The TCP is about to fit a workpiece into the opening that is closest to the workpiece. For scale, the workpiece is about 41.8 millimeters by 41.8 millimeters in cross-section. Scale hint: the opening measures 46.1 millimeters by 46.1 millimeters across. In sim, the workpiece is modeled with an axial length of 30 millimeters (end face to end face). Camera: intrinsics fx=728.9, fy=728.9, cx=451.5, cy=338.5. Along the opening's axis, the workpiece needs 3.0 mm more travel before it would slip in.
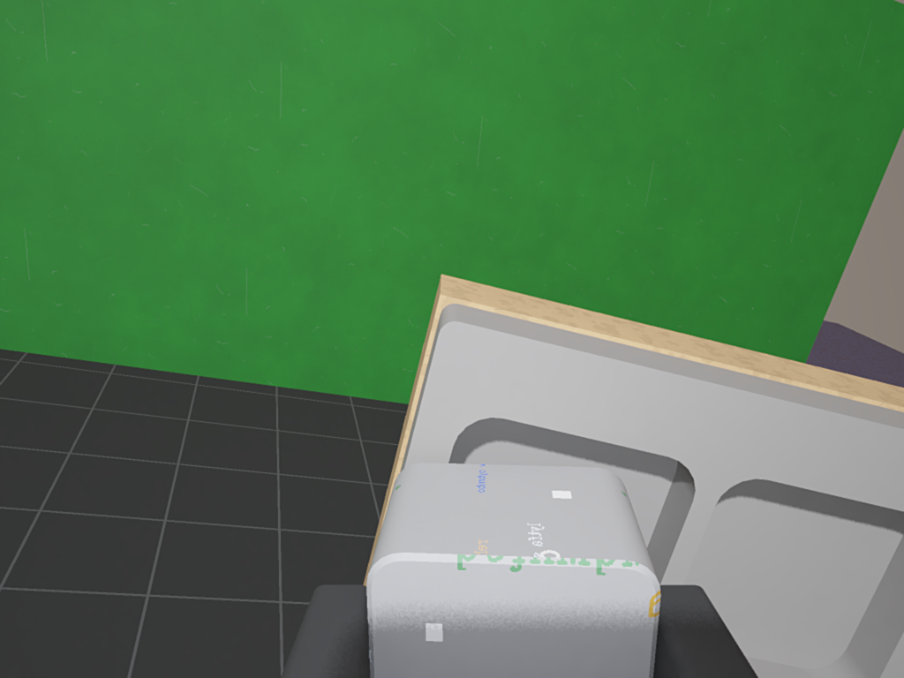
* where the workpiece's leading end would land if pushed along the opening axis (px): (505, 555)
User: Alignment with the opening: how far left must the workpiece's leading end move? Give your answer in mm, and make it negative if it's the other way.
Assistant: -9
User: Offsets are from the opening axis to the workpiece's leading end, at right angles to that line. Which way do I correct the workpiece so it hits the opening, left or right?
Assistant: right
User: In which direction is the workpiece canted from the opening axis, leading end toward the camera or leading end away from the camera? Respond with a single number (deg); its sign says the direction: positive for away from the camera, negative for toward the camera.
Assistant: 2
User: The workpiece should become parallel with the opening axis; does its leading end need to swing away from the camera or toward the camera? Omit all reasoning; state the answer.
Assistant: toward
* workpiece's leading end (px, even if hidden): (506, 564)
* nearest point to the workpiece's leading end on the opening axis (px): (552, 554)
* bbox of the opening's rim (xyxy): [405, 409, 707, 666]
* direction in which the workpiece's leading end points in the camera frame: [0.06, -0.28, 0.96]
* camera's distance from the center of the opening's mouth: 14.5 cm
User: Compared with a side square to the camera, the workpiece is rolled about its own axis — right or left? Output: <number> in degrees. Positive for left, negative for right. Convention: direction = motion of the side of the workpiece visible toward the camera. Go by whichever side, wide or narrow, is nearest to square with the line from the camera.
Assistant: -2
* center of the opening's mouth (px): (550, 545)
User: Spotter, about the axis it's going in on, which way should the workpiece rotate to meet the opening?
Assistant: Clockwise
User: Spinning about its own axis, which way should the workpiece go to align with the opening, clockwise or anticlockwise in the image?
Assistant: It should go clockwise.
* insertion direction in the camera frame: [0.00, -0.30, 0.95]
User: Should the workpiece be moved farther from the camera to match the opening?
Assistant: No
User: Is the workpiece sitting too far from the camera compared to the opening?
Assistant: Yes
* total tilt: 4°
